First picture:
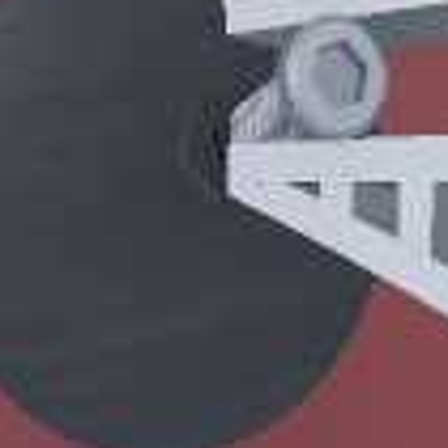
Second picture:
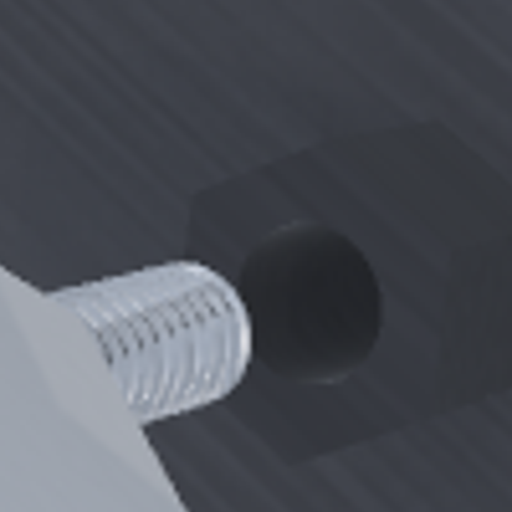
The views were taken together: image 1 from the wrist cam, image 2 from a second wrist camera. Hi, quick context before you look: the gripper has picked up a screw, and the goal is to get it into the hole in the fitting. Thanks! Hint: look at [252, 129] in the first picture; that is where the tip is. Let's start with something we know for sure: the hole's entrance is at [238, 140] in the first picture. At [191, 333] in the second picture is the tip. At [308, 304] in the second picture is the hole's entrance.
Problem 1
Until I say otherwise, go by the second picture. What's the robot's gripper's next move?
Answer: It's lined up and straight, so push it straight in.
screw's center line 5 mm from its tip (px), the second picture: [129, 350]
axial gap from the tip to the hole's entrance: 11 mm
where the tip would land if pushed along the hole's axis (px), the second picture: [311, 301]
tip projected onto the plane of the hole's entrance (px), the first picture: [238, 138]
